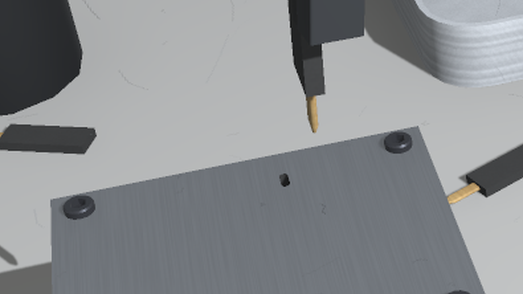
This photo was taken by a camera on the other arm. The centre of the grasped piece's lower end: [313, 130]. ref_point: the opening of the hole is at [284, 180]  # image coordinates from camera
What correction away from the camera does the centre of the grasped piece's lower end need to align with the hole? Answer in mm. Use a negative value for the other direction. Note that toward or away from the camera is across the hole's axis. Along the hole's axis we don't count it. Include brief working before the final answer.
Lower end at [313, 130], hole at [284, 180]
Gap along the axis ≈ 10.7 mm
Pushed straight in, it lands at [320, 171]
Its miss has a component of 1.9 px further from the camera
Scale that way ≈ 2.93 px/mm
Offset = 1.9 / 2.93 = 0.6 mm
=> -0.6
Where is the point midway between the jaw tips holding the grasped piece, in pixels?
[307, 2]
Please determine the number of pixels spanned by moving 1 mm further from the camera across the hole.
2.9
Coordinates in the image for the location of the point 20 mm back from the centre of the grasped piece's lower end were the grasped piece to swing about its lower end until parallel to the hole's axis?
[299, 46]
